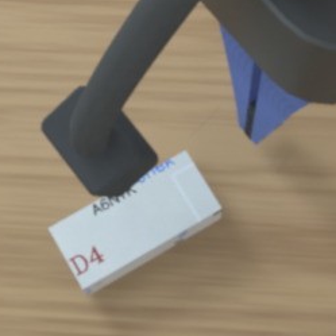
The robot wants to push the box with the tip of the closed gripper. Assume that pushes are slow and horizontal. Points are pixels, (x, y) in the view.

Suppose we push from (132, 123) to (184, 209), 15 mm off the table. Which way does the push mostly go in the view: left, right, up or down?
down

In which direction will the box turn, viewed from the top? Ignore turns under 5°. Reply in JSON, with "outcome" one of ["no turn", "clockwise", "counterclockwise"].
{"outcome": "clockwise"}
